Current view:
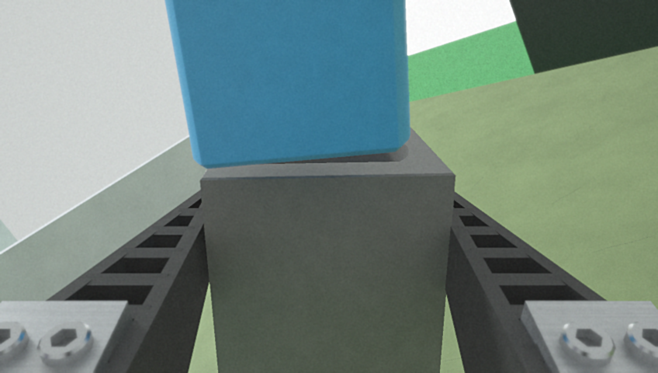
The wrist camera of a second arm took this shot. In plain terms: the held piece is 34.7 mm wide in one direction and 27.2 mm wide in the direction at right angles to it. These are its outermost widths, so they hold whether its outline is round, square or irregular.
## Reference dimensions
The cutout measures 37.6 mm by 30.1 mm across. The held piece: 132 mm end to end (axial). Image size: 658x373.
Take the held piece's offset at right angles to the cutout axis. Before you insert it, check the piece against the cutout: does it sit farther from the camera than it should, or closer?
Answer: Closer
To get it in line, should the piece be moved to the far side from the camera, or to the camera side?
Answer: To the far side from the camera, 27.7 mm.
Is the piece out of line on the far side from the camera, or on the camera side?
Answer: On the camera side, 27.7 mm.
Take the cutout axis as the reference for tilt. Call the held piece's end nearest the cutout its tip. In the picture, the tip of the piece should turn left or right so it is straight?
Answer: left
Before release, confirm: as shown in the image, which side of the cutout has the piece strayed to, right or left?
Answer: Left
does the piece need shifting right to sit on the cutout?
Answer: yes
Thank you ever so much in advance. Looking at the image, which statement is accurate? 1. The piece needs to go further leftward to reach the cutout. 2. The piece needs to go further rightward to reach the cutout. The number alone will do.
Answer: 2
